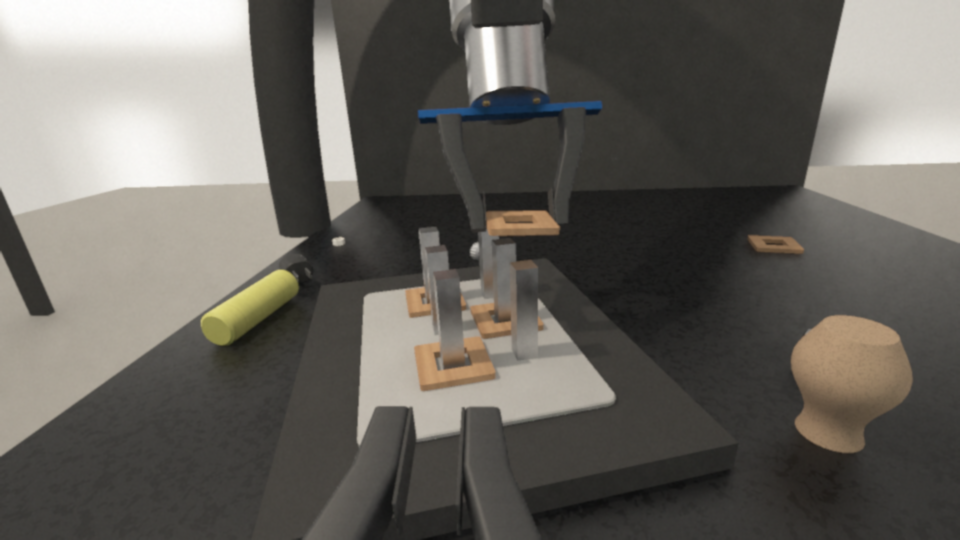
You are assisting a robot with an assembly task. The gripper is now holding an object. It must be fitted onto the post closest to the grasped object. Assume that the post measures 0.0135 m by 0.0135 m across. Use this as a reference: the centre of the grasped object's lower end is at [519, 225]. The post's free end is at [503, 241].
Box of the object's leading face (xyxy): [483, 217, 559, 236]
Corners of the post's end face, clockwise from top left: [491, 239], [510, 237], [515, 243], [496, 245]
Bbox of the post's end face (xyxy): [491, 237, 515, 245]
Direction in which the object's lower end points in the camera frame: [0.00, 0.93, 0.36]
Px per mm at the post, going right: 1.5
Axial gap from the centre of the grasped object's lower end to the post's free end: 11 mm
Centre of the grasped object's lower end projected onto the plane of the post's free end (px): [519, 241]

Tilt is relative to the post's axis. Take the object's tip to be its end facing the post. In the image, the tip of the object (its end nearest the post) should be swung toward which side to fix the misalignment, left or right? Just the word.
right

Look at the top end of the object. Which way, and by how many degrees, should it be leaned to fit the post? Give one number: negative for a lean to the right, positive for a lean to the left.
+3°

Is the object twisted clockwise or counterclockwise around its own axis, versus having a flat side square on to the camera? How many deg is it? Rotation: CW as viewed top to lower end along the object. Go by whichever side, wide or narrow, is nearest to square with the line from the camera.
Counterclockwise, 9 degrees

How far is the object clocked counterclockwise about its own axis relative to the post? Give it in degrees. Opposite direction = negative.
-9
